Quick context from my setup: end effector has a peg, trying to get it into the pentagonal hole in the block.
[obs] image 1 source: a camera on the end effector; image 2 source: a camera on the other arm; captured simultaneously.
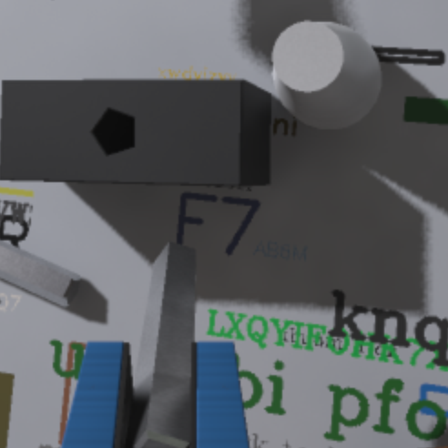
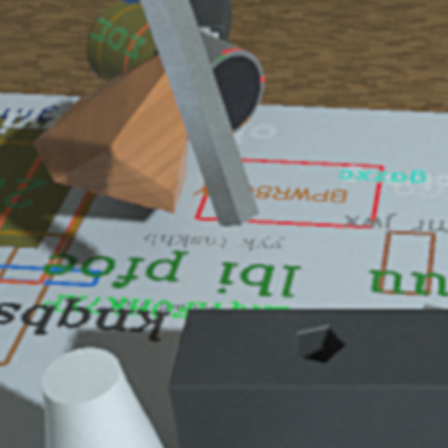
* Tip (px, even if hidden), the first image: (177, 261)
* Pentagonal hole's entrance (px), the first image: (115, 132)
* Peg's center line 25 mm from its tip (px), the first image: (173, 306)
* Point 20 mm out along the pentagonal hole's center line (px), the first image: (84, 128)
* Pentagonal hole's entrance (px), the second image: (318, 344)
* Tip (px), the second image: (239, 219)
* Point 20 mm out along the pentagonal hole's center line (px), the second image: (313, 279)
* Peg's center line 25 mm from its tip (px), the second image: (207, 125)
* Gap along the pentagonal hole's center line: 13.4 mm
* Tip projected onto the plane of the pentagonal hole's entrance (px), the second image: (244, 260)
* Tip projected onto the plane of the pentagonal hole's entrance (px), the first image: (192, 256)
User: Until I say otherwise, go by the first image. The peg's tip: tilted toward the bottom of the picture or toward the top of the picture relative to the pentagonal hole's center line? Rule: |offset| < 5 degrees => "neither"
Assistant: Up
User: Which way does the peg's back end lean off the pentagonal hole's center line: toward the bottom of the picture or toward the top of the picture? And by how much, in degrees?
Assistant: 16 degrees down
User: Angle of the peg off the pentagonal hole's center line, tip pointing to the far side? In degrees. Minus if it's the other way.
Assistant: 13
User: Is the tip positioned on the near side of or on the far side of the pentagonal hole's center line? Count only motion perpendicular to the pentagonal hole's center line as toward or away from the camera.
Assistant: Near side
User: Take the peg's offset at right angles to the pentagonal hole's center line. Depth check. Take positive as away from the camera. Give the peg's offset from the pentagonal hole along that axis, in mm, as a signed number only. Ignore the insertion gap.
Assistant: -17.8
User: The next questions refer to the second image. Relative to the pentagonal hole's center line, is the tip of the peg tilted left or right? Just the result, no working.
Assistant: Right
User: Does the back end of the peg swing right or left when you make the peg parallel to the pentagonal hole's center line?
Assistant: Right
